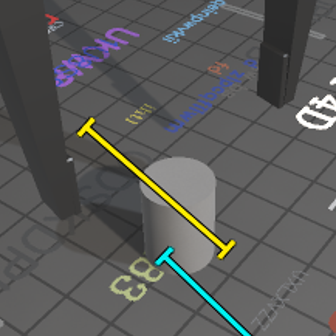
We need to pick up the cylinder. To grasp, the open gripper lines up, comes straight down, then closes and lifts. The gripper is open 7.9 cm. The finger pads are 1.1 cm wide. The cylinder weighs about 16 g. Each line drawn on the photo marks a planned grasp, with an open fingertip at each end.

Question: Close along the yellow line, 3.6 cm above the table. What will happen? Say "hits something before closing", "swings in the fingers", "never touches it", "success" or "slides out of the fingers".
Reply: never touches it
